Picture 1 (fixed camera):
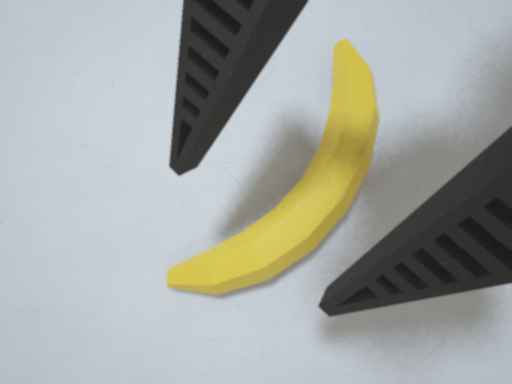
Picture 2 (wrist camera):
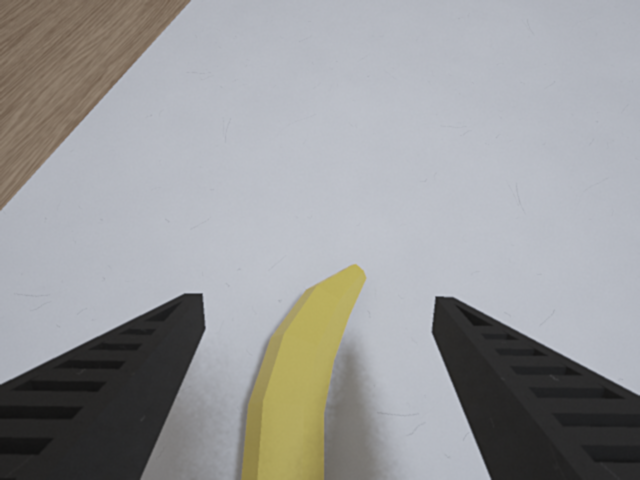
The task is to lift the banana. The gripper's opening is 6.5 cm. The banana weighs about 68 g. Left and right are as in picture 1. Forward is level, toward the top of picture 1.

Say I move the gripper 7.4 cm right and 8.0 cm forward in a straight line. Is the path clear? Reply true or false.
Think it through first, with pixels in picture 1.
Path of the gripper's tip: [253, 232] to [441, 28]
Height above the table: 6.4 cm to 6.4 cm
Nothing is in the way.
Answer: true
